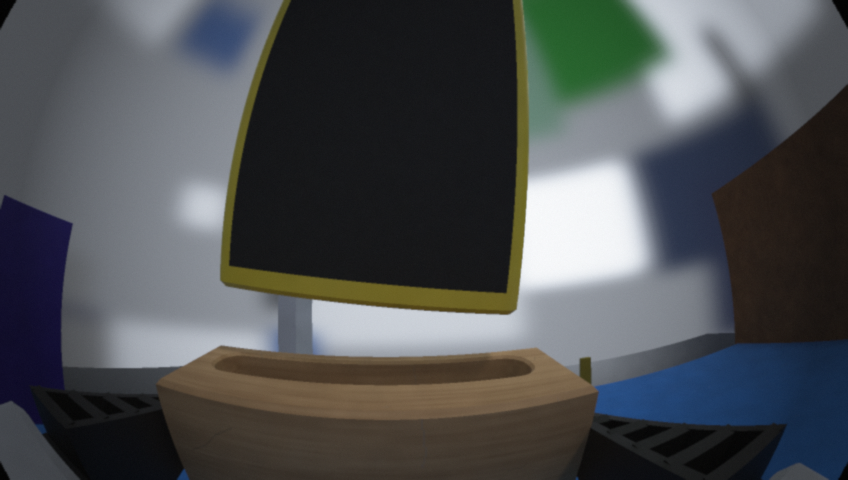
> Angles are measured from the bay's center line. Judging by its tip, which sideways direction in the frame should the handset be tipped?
Right

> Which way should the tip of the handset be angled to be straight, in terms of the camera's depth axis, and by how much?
Toward the camera, 2°

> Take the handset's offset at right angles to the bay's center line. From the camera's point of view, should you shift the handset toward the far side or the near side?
The near side

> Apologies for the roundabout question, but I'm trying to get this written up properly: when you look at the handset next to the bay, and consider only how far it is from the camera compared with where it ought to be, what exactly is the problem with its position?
It's too far from the camera

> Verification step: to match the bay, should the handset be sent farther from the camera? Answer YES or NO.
NO
